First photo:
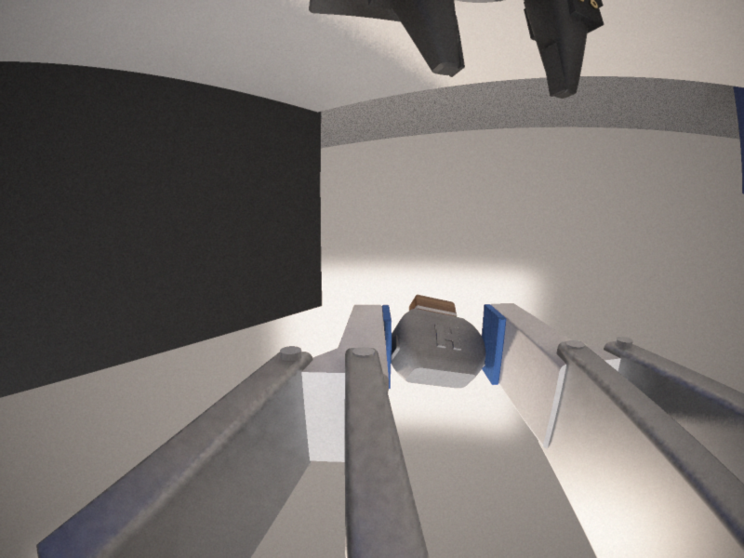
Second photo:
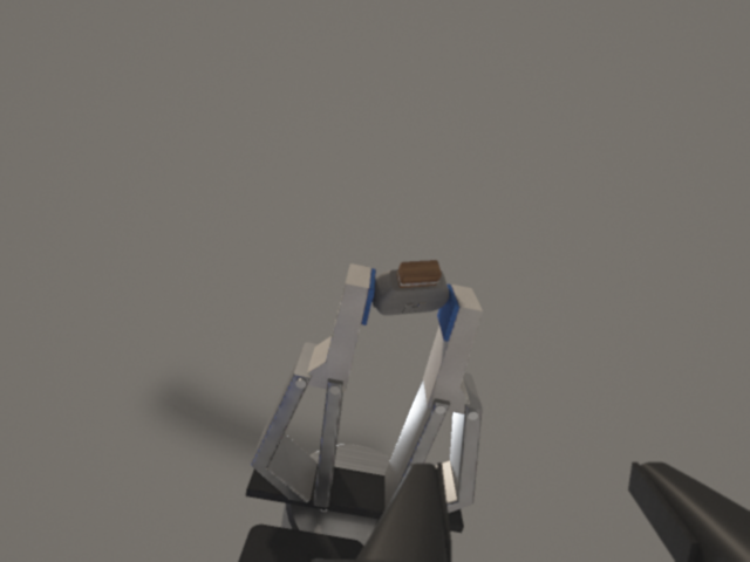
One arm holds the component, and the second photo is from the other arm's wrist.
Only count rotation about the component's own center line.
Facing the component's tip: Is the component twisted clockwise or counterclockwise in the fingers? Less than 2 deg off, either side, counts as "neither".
counterclockwise

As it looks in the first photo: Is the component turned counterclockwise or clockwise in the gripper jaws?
clockwise

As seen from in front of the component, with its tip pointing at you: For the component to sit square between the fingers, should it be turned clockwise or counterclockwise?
clockwise

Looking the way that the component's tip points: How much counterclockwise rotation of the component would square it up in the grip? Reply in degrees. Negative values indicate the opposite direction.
17.7
